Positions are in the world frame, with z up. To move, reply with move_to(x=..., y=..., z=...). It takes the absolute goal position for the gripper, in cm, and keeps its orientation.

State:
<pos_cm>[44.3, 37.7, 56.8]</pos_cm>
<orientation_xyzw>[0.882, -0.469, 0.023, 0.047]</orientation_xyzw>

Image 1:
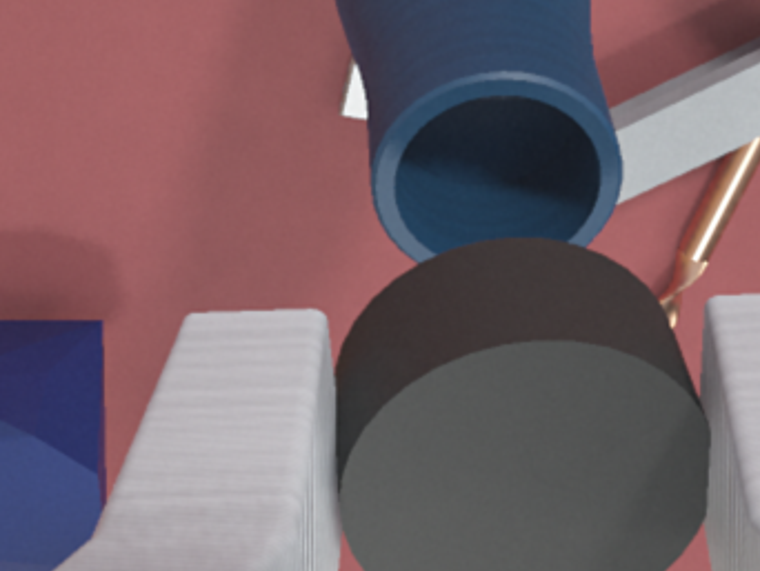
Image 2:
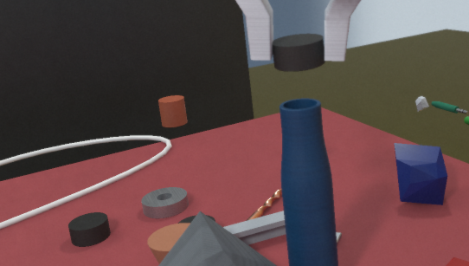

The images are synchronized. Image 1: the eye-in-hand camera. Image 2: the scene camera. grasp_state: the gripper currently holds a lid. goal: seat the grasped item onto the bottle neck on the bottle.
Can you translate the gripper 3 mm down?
move_to(x=44.3, y=37.7, z=56.5)

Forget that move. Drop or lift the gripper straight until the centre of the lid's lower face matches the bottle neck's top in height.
move_to(x=44.3, y=37.7, z=54.9)
